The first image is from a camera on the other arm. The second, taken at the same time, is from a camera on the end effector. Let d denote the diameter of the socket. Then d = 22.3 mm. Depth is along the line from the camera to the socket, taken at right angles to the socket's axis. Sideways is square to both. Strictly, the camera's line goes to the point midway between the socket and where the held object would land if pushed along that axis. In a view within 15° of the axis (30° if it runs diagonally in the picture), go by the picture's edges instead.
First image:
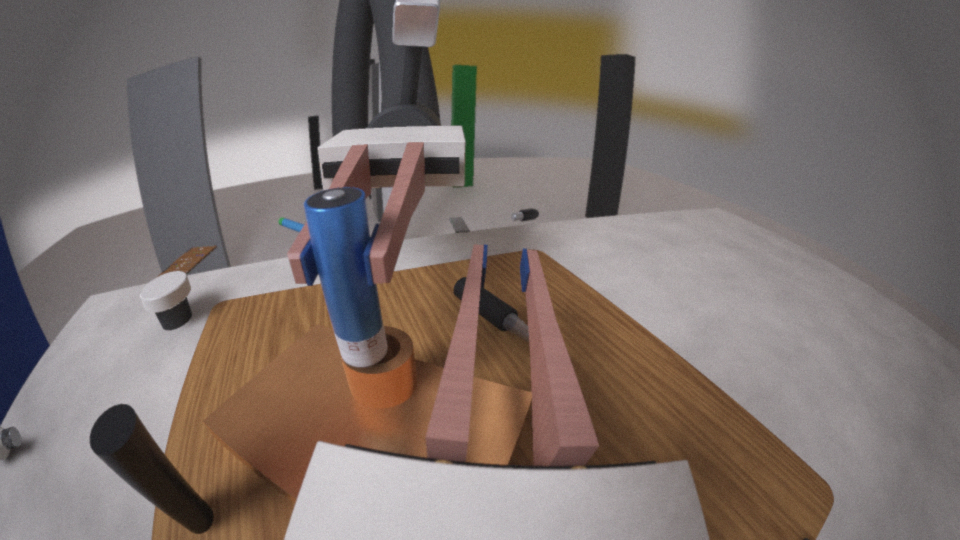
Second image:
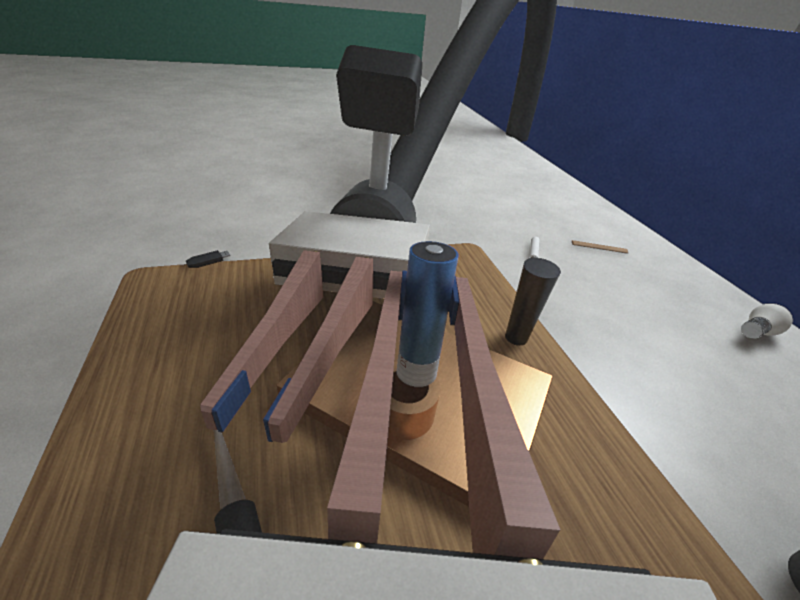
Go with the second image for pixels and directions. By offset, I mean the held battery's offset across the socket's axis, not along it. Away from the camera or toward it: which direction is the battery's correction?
Toward the camera.
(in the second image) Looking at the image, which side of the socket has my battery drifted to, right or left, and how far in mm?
Right, 3.6 mm
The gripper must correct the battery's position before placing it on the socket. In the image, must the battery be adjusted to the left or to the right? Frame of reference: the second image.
To the left
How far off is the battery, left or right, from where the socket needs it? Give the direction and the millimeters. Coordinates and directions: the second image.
3.6 mm right
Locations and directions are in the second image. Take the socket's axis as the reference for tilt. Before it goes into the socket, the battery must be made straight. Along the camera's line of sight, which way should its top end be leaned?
Toward the camera
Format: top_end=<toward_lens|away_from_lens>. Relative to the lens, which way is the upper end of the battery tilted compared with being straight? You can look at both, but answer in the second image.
top_end=away_from_lens
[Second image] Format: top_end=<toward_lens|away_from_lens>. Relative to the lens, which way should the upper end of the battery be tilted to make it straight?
top_end=toward_lens
